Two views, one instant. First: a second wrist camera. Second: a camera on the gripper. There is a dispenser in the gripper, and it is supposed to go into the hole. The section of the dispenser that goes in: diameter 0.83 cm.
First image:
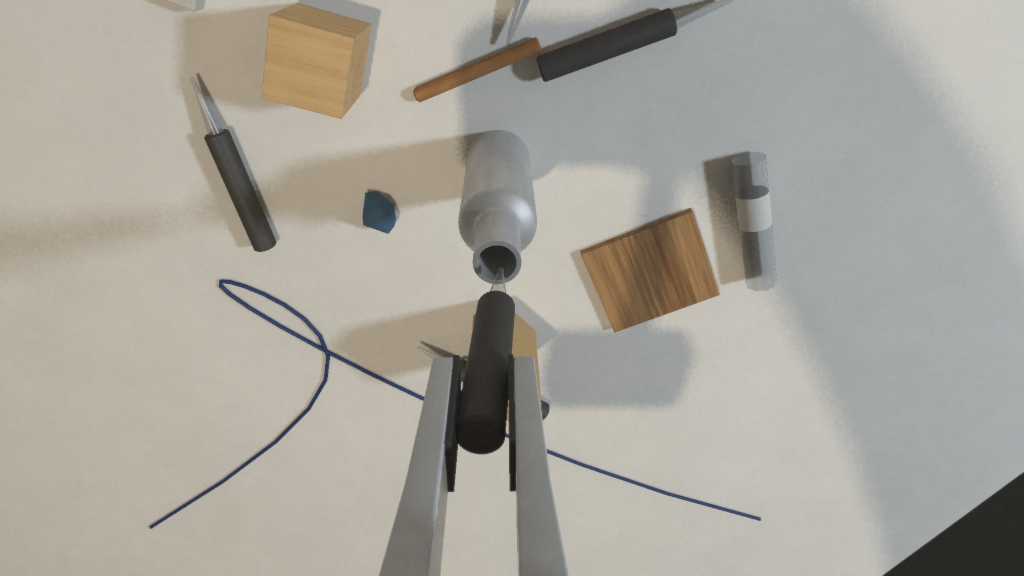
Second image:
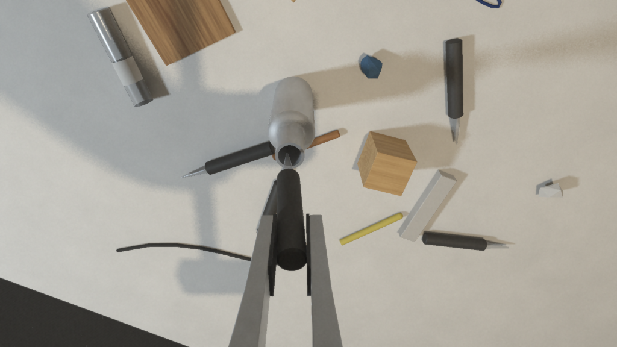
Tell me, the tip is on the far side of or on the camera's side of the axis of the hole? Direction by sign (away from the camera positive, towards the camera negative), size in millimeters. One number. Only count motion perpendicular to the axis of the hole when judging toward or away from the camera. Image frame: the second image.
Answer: -2
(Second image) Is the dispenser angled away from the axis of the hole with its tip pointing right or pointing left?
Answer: left
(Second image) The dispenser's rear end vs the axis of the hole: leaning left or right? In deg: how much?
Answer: right, 3.3°
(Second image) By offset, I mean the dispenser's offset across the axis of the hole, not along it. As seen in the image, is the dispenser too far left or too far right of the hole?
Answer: Too far left
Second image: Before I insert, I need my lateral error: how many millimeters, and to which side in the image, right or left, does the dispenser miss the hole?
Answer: 2 mm, left
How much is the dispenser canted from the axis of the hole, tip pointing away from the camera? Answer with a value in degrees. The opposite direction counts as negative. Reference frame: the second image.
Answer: -1.1
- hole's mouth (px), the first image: (497, 262)
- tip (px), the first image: (501, 269)
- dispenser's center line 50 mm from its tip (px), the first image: (492, 337)
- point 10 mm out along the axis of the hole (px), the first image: (496, 275)
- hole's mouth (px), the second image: (289, 155)
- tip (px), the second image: (287, 154)
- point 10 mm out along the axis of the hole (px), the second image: (289, 163)
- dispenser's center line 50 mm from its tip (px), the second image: (289, 198)
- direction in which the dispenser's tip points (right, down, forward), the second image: [-0.06, -0.51, 0.86]
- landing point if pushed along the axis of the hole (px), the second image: (287, 153)
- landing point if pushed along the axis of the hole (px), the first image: (501, 267)
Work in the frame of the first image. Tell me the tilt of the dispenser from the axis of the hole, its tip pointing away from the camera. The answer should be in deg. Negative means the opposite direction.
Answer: 1.3
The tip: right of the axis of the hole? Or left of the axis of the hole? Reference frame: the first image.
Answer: right
